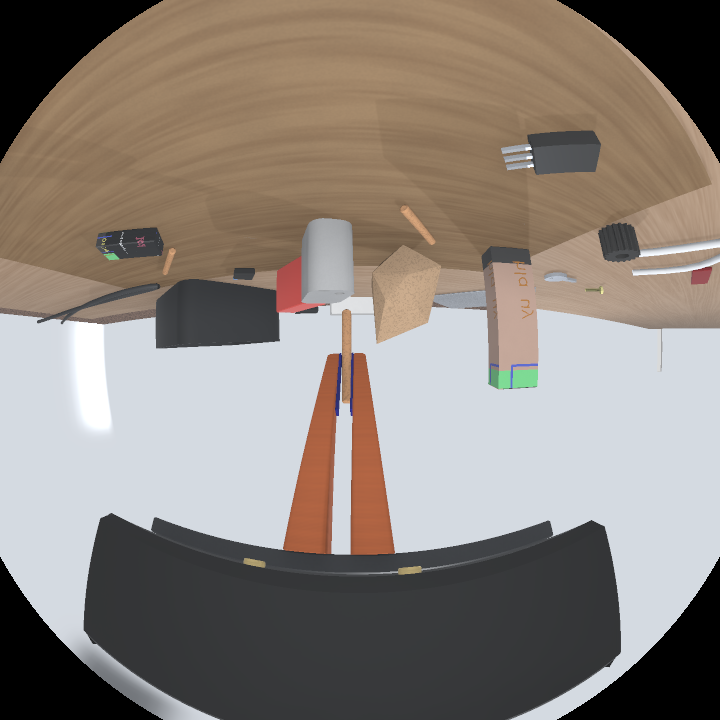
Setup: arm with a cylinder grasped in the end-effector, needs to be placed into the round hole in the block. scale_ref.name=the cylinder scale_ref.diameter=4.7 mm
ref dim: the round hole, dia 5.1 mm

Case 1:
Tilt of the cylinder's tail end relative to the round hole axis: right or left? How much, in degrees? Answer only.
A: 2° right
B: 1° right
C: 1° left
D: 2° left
D
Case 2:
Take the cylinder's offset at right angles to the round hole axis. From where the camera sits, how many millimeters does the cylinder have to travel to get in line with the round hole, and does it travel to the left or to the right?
3.4 mm, to the left
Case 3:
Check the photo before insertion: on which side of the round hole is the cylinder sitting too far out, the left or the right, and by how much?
The right, 3.4 mm
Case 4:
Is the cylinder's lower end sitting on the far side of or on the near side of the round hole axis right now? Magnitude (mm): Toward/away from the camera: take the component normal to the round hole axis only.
Hard to tell from this view: probably between 1.0 mm to the near side and 10.0 mm to the far side. I'd look again from closer, or from another side.
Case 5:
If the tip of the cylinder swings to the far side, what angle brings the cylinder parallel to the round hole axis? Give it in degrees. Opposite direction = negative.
-22
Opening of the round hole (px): [339, 293]
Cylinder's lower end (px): [346, 310]
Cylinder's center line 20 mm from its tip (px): [346, 346]
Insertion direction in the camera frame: [-0.04, -1.00, -0.06]
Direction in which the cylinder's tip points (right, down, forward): [-0.02, -0.95, 0.32]
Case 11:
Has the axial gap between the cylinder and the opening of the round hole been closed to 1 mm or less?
No
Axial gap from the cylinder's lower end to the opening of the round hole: 9.0 mm
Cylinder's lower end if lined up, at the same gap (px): [339, 310]
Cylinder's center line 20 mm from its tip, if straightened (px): [347, 349]
